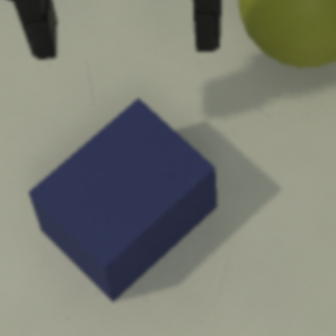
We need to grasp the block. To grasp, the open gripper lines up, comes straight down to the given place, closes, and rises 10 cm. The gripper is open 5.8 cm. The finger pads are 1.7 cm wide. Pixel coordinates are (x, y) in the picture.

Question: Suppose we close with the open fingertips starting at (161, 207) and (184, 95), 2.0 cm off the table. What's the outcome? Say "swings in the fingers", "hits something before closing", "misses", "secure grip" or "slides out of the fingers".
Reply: hits something before closing
